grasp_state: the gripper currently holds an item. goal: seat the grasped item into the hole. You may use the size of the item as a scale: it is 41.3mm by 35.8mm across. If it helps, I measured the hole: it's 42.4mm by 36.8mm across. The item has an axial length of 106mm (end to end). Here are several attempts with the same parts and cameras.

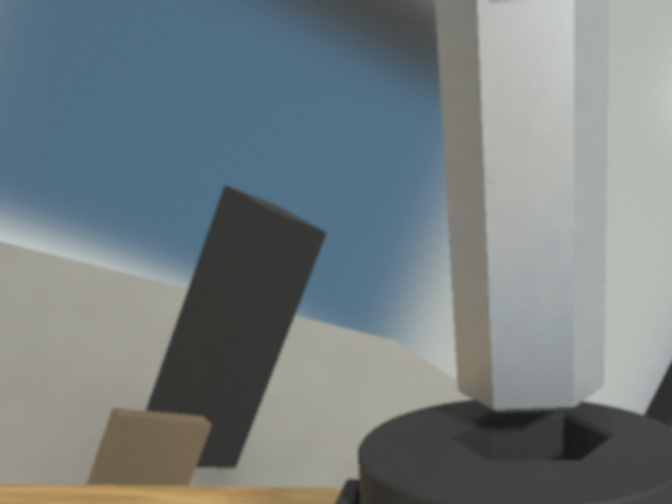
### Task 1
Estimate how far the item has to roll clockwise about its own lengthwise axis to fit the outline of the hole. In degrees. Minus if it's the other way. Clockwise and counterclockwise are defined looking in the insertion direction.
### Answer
0
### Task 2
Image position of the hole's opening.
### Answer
(530, 434)

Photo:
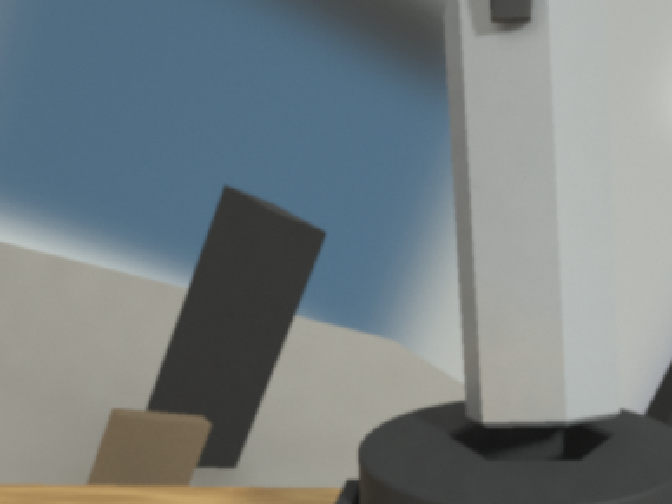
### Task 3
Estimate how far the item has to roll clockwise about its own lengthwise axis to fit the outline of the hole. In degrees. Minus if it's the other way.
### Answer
-16
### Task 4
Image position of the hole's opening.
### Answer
(530, 434)

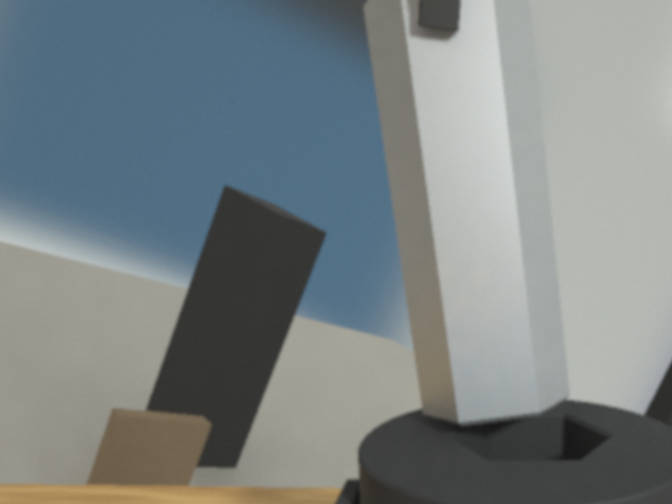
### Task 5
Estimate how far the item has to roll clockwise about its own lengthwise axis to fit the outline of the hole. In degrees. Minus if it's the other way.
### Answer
+2
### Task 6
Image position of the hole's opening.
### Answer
(530, 434)

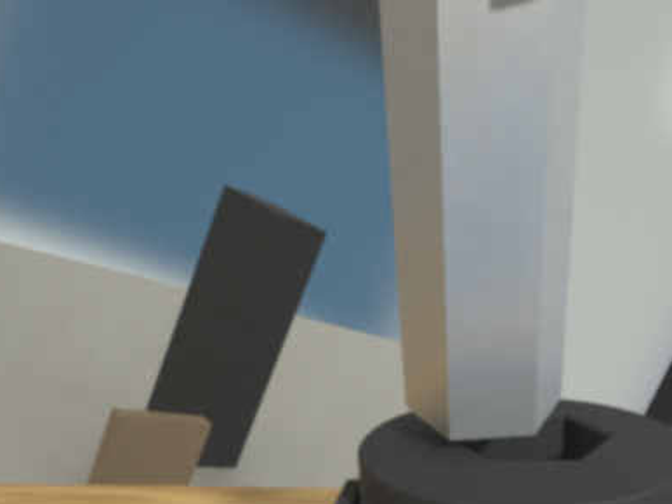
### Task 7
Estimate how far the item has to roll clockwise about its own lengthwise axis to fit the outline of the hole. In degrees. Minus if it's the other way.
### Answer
+7
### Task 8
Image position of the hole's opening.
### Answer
(530, 434)

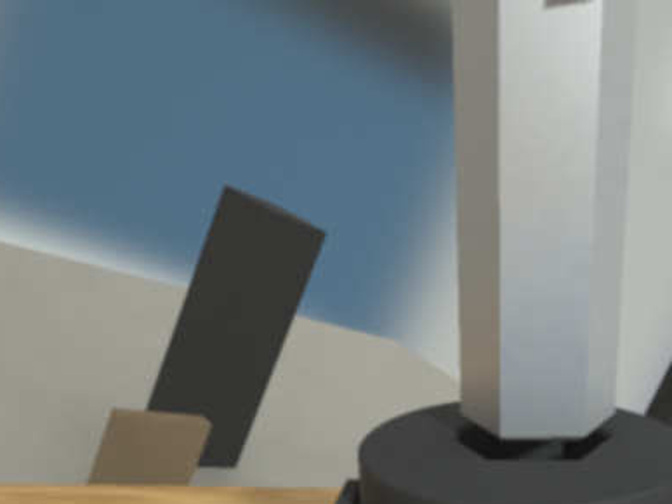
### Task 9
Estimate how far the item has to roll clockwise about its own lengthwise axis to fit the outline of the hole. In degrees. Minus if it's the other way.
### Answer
0
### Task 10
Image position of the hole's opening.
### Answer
(530, 434)

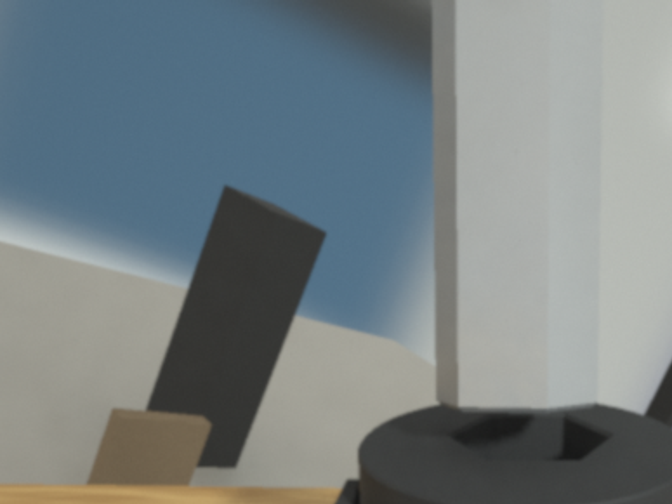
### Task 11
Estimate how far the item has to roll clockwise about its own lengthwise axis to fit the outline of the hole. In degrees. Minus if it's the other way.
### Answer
-11
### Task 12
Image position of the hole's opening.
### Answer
(530, 434)

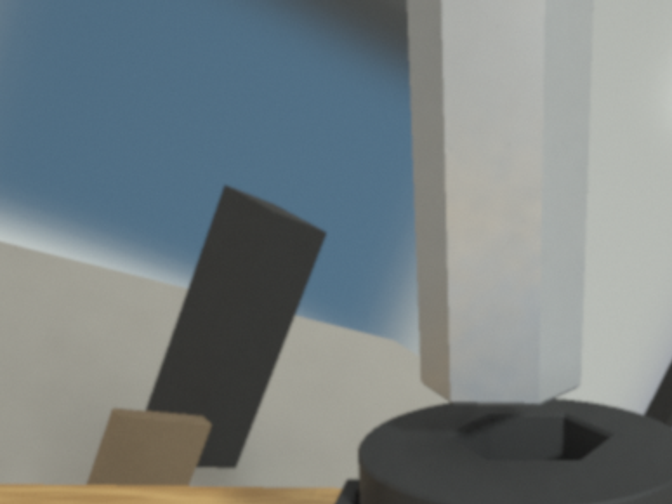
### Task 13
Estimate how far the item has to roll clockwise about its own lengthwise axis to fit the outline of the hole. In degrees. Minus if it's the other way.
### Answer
-5
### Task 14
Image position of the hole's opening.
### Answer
(530, 434)

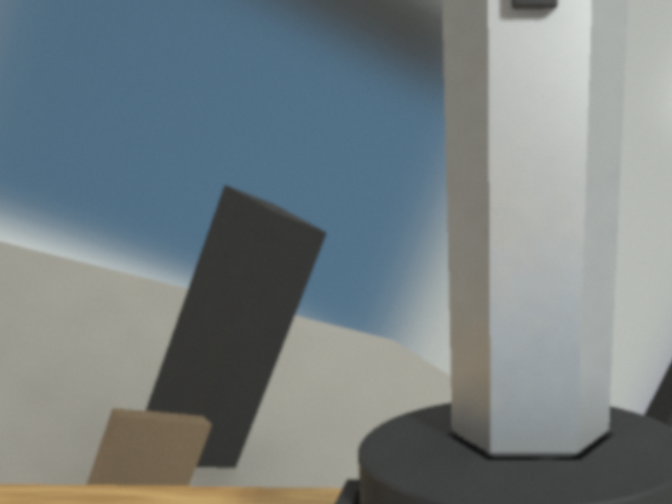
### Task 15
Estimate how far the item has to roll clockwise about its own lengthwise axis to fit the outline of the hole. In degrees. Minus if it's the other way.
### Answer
0
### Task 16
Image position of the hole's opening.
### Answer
(530, 434)
